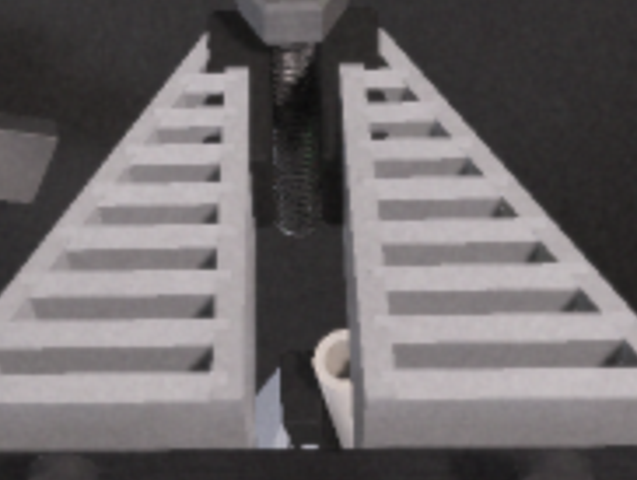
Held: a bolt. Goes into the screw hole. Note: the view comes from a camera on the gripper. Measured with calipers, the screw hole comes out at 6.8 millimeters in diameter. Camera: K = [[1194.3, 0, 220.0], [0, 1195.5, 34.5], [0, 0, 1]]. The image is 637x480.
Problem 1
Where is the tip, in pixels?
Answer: (298, 216)
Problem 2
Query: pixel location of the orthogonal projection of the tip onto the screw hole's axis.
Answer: (296, 194)
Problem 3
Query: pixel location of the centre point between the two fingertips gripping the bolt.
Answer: (293, 44)
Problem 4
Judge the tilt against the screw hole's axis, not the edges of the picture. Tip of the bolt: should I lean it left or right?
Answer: Right.
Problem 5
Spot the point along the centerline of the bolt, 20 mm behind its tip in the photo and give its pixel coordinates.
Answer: (295, 113)
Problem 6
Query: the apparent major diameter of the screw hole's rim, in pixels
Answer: 45
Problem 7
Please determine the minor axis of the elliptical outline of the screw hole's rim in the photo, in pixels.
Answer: 41
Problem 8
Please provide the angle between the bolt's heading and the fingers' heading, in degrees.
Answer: 90
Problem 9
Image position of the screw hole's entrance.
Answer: (346, 359)
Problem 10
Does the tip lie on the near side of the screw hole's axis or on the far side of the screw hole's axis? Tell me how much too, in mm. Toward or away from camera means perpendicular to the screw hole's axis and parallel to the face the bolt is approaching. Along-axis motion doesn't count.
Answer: 3 mm to the near side
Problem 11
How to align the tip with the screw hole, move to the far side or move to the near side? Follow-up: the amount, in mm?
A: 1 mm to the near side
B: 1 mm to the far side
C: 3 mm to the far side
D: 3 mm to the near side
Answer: C
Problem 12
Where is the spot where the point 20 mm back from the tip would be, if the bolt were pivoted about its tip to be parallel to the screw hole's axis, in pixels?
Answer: (267, 116)
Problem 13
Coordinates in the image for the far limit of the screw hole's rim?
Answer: (340, 339)
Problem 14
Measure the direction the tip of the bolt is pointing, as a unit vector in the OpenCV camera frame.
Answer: [0.06, 0.67, 0.74]
